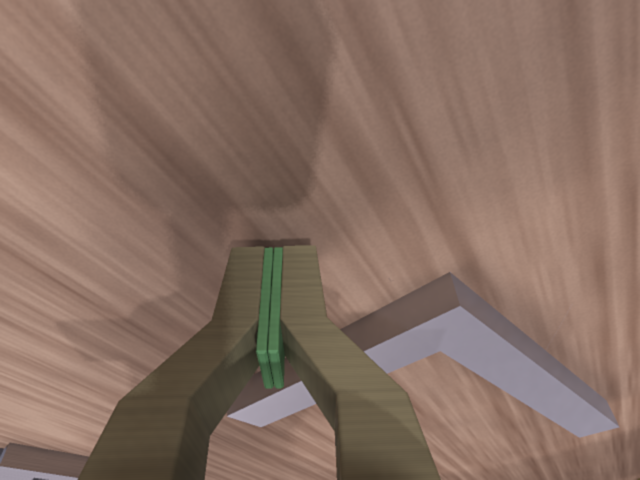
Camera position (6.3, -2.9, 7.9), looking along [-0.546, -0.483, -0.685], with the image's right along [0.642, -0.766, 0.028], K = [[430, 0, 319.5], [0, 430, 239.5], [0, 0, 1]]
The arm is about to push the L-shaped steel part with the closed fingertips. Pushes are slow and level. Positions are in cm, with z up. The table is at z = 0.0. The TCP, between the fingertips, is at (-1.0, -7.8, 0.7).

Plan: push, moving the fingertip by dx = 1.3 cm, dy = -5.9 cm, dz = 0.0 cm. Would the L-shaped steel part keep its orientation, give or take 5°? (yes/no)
no

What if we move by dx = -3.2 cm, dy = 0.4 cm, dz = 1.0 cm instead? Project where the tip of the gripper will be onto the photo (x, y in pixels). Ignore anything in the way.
(197, 346)

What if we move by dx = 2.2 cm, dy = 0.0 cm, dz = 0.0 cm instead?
(330, 222)
